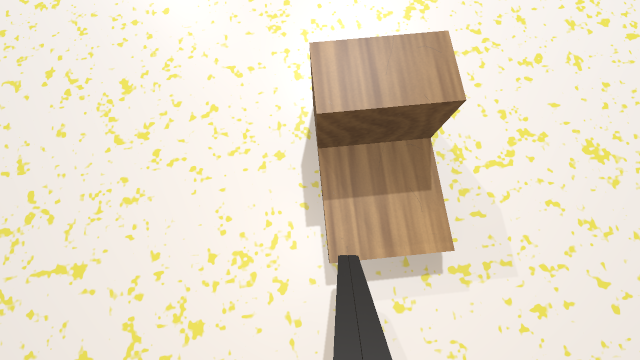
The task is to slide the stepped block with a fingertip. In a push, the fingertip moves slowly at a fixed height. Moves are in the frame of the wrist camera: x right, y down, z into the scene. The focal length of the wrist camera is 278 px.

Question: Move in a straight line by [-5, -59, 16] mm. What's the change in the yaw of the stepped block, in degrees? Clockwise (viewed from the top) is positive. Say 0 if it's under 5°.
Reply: 17
